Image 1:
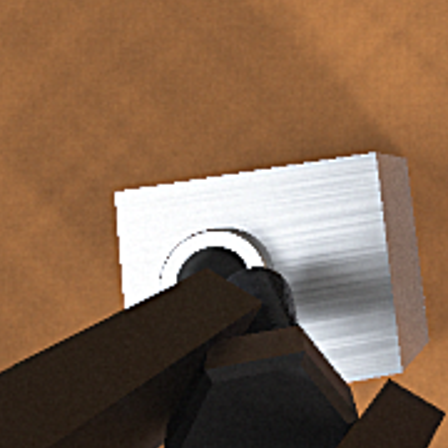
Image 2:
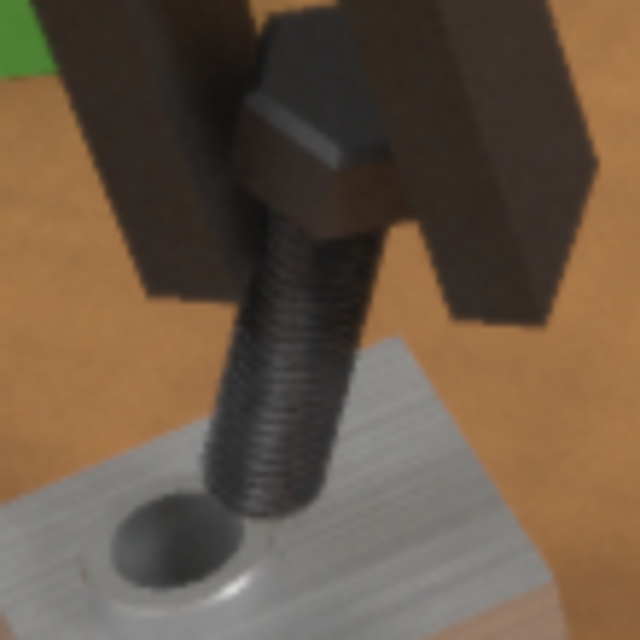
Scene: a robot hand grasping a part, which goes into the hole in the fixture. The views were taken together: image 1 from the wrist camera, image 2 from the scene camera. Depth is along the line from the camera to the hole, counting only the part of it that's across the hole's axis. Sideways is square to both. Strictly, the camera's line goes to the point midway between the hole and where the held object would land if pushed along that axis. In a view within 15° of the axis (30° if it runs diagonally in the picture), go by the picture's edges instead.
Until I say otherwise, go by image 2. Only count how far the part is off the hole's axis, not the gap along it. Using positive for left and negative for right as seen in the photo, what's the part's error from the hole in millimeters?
-7.6 mm
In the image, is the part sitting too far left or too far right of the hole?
Right
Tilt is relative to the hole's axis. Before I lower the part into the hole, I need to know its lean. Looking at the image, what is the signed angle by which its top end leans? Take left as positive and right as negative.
-17°
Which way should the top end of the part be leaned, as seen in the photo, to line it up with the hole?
Left
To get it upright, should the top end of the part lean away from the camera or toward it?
away
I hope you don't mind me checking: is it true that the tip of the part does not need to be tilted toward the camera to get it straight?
No
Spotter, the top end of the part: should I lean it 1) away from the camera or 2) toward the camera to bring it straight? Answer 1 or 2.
1
